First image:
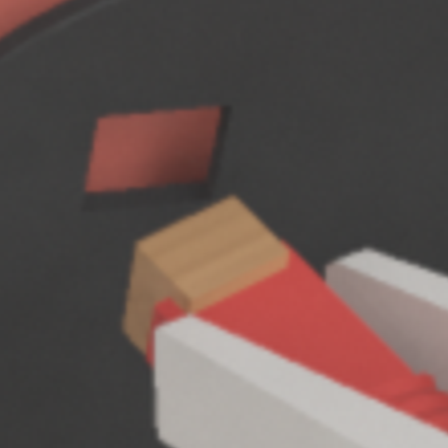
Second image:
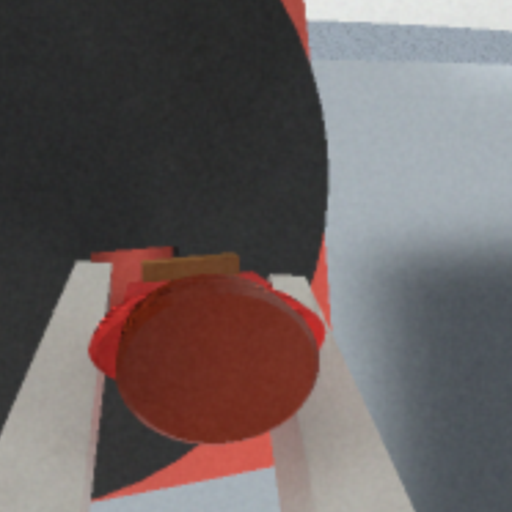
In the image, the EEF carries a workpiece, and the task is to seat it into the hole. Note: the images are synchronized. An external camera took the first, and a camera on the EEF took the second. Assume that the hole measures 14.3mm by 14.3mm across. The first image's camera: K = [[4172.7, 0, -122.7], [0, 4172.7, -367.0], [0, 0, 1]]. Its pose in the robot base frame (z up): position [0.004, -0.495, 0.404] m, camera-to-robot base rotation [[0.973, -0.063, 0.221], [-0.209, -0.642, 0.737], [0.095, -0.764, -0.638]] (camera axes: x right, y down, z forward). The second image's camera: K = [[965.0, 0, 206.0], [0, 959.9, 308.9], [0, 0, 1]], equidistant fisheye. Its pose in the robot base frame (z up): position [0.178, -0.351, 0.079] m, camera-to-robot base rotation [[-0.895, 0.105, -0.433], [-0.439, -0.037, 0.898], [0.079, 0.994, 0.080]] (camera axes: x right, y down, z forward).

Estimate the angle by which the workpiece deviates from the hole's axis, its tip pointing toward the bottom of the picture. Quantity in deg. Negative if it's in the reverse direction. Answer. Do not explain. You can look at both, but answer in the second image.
-6
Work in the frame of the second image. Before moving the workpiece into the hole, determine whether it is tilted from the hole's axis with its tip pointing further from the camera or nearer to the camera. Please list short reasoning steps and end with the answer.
Tip at (190, 301)
50 mm back along its center line: (216, 362)
If it were straight, that would be at (419, 317)
The difference has a component of 175.9 px nearer to the camera
At about 9.35 px/mm, that's 175.9 / 9.35 = 18.8 mm
Its back end leans asin(18.8 / 50) = 22° that way, so its tip points further from the camera
So: Further
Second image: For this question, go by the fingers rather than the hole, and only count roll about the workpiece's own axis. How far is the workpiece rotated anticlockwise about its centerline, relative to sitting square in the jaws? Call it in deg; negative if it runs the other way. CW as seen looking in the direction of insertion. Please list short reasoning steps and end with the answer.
Across its tip, its midline runs from (147, 305) to (233, 297)
Square in the fingers, that would run from (147, 298) to (233, 304)
So it's rolled about 9° anticlockwise
So: 9
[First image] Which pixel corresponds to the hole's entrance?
(156, 159)
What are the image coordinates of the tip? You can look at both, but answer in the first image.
(176, 261)
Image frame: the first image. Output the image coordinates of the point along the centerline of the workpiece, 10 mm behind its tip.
(238, 324)
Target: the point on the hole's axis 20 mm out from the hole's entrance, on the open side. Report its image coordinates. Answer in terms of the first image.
(207, 305)
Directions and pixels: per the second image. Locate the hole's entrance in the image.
(139, 296)
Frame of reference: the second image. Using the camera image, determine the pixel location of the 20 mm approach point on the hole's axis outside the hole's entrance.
(196, 300)
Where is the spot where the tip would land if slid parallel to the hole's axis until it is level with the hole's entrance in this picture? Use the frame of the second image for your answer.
(150, 298)
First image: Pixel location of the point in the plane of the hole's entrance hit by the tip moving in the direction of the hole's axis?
(140, 157)
